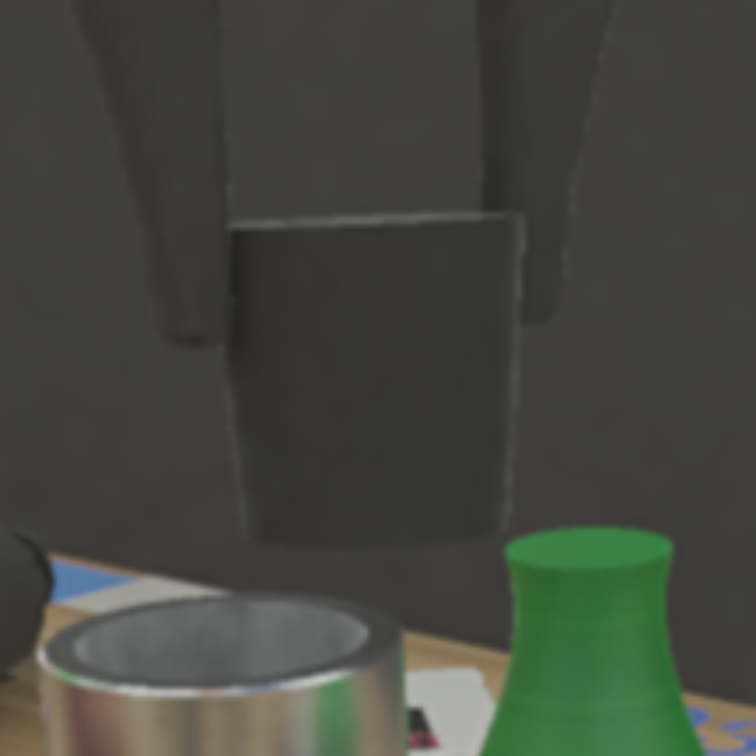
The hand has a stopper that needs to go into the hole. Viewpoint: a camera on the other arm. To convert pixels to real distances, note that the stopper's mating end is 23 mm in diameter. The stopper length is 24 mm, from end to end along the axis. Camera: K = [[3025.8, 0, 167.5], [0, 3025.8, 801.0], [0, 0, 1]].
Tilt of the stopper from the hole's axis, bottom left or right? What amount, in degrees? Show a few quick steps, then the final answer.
Bottom at (374, 531)
20 mm back along its center line: (367, 276)
If it were straight, that would be at (365, 279)
The difference has a component of 3.0 px right
At about 12.88 px/mm, that's 3.0 / 12.88 = 0.2 mm
Its top leans asin(0.2 / 20) = 1° that way, so its bottom points left
So: 1° left
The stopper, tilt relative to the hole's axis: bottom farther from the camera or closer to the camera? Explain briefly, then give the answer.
Bottom at (374, 531)
20 mm back along its center line: (367, 276)
If it were straight, that would be at (365, 279)
The difference has a component of 4.4 px farther from the camera
At about 2.01 px/mm, that's 4.4 / 2.01 = 2.2 mm
Its top leans asin(2.2 / 20) = 6° that way, so its bottom points closer to the camera
So: closer
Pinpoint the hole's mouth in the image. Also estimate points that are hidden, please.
(221, 639)
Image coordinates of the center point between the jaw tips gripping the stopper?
(362, 333)
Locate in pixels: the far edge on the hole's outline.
(222, 602)
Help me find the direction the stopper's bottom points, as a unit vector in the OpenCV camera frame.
[0.04, 0.98, 0.21]
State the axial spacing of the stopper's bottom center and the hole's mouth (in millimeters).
8.1
